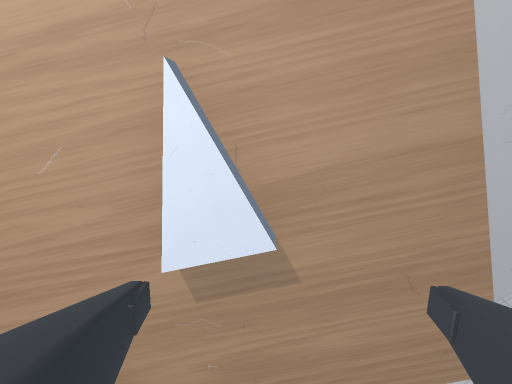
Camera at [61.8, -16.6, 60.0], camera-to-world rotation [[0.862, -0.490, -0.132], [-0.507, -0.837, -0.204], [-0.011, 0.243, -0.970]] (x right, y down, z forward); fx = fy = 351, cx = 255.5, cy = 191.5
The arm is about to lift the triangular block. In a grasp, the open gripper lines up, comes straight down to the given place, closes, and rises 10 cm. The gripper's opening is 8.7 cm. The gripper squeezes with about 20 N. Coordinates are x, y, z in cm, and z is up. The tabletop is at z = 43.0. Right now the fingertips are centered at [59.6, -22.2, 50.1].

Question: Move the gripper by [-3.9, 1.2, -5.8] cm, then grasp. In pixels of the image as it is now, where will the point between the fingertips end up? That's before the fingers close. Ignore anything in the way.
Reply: [196, 250]

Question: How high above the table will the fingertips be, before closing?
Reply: 1.3 cm

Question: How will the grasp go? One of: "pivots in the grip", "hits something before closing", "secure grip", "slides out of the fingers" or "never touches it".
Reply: secure grip
